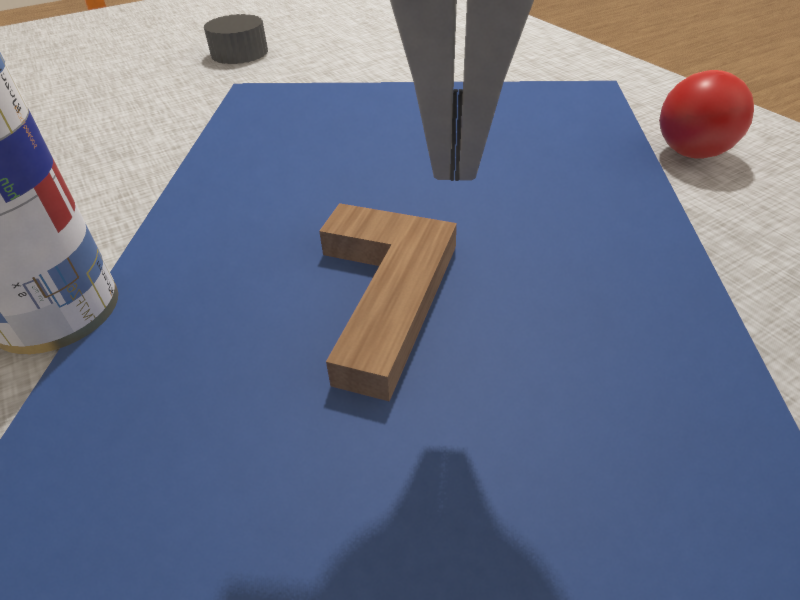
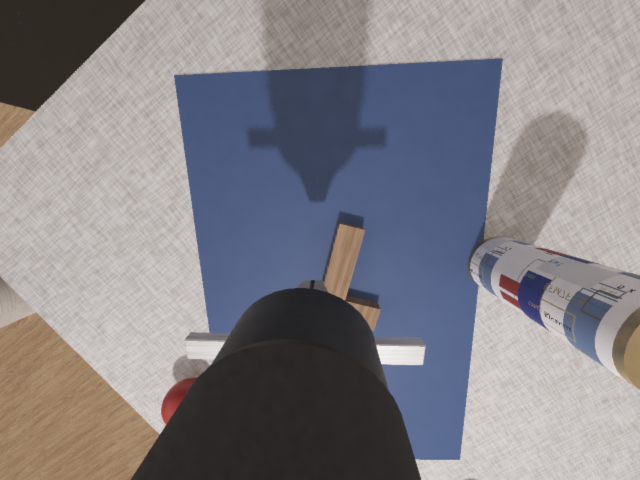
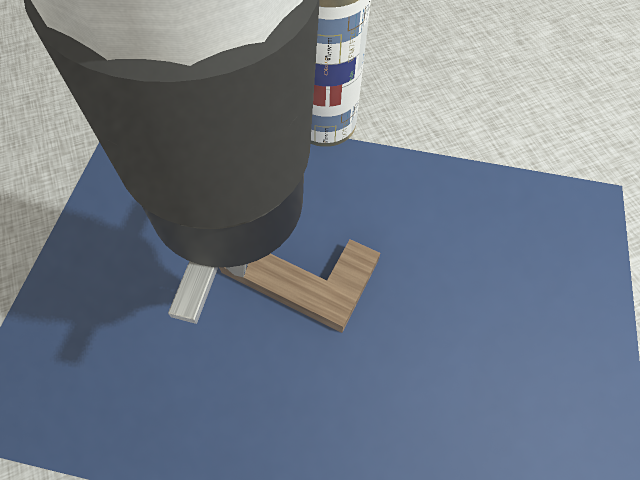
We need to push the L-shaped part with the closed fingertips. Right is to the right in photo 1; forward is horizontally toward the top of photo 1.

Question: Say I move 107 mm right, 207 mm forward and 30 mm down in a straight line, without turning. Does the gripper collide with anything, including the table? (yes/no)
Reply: no
